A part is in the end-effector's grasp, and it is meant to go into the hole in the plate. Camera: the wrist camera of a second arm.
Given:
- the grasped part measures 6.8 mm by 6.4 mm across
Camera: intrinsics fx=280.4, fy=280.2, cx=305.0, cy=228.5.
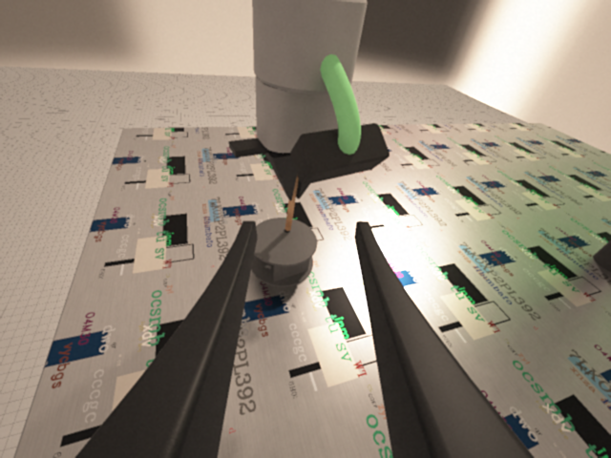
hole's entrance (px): (286, 230)
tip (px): (288, 229)
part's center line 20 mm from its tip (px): (290, 215)
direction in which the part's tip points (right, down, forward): [-0.15, 0.75, 0.64]
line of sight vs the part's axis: 49 deg
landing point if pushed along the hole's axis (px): (287, 230)
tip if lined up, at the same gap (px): (287, 228)

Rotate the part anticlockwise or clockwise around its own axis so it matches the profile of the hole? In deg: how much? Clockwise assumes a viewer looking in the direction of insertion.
Hard to tell from this view: probably between 44 deg clockwise and 14 deg anticlockwise. I'd look again from closer, or from another side.

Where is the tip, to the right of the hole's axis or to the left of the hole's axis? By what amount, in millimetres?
1.1 mm right

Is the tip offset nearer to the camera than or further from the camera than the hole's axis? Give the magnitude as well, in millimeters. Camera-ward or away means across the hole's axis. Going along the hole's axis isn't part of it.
0.3 mm nearer

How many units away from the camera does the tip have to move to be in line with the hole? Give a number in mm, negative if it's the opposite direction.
+0.3

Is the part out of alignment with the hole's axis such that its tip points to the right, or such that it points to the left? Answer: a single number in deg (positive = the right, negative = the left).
-2
